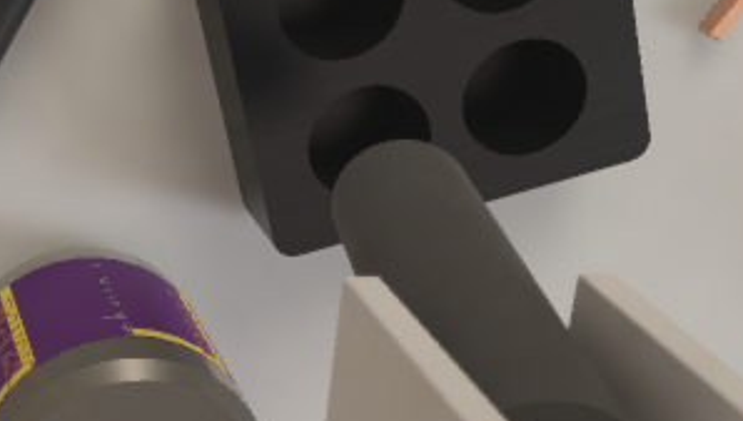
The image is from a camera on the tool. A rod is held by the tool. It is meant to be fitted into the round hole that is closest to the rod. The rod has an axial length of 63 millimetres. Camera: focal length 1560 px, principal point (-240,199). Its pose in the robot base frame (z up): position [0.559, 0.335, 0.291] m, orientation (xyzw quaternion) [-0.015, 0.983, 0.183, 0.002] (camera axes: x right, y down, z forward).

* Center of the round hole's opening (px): (369,143)
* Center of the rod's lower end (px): (400,201)
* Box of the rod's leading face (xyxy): [331, 140, 470, 261]
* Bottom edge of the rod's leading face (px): (390,261)
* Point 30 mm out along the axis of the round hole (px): (463,229)
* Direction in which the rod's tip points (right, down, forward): [0.19, -0.35, 0.92]
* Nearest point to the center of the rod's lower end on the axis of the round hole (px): (452,219)
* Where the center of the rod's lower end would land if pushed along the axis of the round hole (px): (323,127)
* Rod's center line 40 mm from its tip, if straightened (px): (565,361)

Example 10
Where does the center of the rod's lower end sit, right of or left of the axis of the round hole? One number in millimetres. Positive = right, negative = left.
-6

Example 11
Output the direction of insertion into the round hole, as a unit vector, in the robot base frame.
[0.00, 0.00, -1.00]

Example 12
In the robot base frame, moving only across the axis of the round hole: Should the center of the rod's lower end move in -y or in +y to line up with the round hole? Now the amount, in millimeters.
+y, 2 mm

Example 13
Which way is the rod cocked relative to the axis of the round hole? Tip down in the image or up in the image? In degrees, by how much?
0°

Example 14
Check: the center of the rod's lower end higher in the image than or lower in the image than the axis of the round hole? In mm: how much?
Higher, 2 mm

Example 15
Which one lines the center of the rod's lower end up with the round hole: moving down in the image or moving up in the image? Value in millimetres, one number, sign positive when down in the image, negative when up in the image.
2

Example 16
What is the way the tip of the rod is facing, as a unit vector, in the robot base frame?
[-0.19, 0.00, -0.98]

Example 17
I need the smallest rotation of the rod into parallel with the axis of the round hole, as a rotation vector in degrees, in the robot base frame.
[0, -11, 0]
